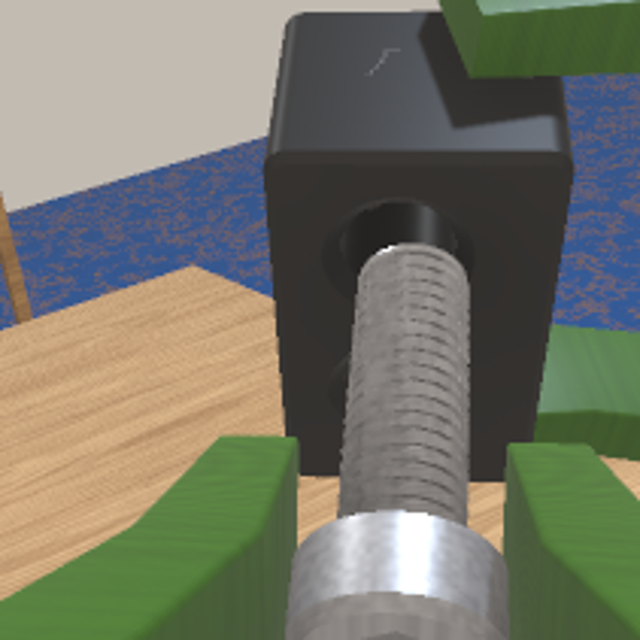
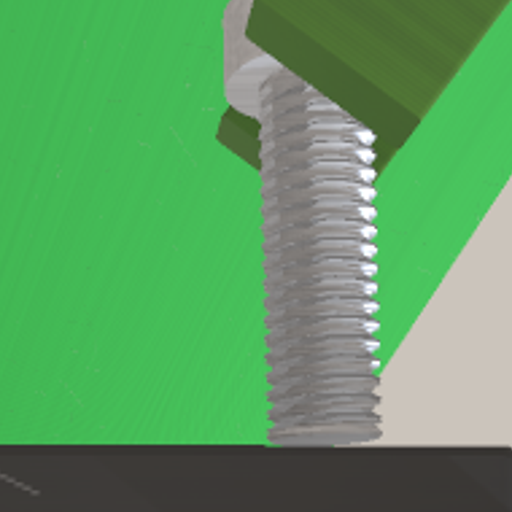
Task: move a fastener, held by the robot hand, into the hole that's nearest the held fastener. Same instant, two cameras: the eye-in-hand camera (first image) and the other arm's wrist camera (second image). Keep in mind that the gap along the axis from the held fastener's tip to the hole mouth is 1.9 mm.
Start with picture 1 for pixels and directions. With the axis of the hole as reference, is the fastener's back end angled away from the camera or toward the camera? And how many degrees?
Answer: Away, 1 deg
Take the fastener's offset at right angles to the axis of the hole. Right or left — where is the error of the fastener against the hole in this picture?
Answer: Right
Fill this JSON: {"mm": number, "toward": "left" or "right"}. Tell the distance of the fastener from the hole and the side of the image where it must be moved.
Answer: {"mm": 1.7, "toward": "left"}
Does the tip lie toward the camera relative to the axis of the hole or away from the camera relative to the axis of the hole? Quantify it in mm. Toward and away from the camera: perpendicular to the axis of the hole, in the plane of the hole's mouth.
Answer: Away, 1.6 mm
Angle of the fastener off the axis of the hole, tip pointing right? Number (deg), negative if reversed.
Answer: 1
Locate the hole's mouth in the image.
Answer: (398,258)
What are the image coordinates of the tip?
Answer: (413,282)
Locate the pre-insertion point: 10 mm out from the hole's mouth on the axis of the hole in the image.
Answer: (396,324)
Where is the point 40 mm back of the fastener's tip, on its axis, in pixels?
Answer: (397,607)
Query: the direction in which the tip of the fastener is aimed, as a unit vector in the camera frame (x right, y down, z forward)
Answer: [0.11, -0.76, 0.64]
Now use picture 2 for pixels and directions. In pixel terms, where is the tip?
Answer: (324,440)
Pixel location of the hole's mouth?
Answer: (336,459)
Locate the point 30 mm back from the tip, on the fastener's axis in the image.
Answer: (316,149)
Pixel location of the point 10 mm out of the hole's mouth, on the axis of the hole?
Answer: (336,363)
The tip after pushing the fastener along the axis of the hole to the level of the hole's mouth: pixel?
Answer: (324,458)
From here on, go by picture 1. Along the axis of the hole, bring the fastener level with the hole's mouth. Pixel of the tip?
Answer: (413,270)
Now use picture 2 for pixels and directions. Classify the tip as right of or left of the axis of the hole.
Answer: Left
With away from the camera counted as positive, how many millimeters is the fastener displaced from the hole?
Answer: -2.0 mm
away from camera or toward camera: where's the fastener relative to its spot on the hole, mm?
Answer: toward camera, 2.0 mm
